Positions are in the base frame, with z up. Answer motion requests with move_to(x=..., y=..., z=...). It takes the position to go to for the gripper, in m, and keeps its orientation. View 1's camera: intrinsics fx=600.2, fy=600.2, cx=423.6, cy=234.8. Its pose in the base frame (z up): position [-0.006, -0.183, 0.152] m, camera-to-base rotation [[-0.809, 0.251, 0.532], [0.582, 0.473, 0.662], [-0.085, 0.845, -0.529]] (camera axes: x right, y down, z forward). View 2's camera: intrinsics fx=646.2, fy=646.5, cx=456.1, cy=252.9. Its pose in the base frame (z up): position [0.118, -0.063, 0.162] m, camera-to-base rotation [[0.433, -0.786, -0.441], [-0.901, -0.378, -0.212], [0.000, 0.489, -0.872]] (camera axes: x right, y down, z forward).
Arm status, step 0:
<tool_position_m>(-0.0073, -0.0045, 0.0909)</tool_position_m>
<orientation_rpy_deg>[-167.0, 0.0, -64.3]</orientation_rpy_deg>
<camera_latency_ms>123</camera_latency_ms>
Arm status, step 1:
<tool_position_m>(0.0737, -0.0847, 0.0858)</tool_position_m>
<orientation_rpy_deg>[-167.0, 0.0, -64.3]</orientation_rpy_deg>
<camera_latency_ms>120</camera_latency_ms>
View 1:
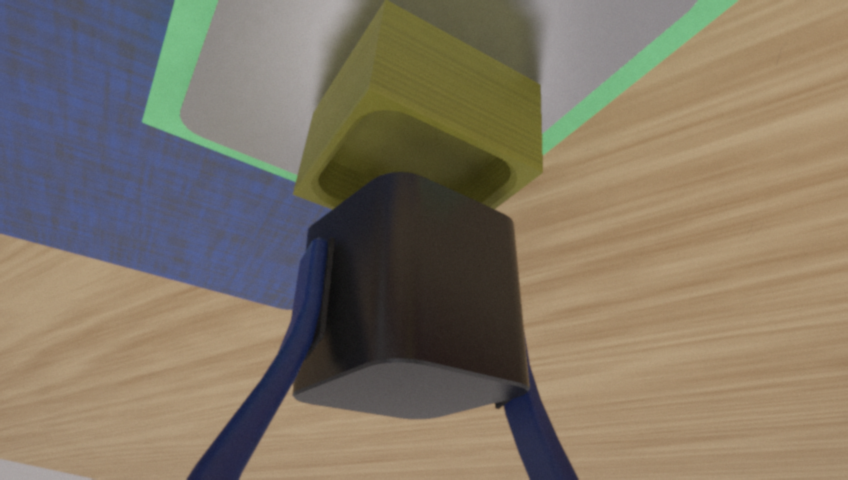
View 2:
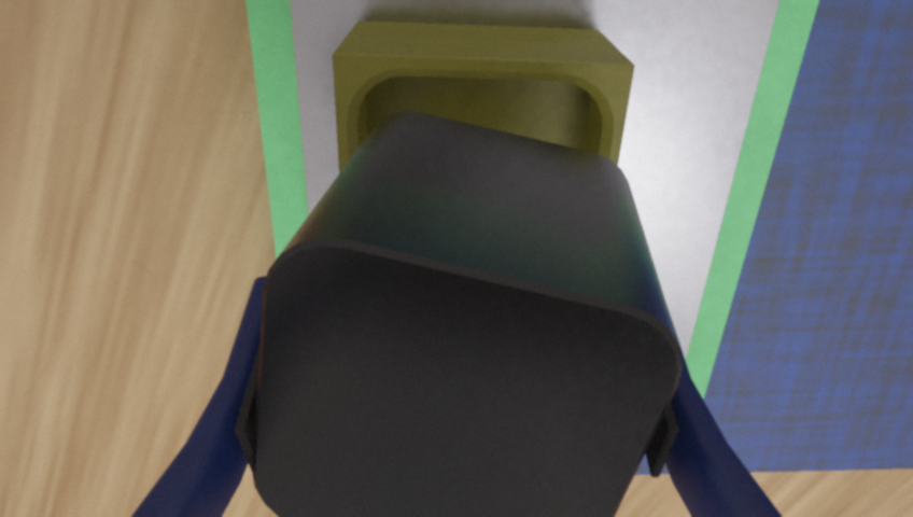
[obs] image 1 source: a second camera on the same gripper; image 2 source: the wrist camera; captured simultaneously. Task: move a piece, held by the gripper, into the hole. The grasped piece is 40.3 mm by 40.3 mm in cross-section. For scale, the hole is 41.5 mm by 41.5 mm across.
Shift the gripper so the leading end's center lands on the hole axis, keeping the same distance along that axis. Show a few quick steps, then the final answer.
Now at (0.0737, -0.0847, 0.0858)
Move by (0.0021, 0.0009, 0.0000)
x: 0.0737 + 0.0021 = 0.0758
y: -0.0847 + 0.0009 = -0.0838
z: 0.0858 + 0.0000 = 0.0858
Answer: move_to(x=0.0758, y=-0.0838, z=0.0858)

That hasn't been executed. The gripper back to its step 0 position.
move_to(x=-0.0073, y=-0.0045, z=0.0909)
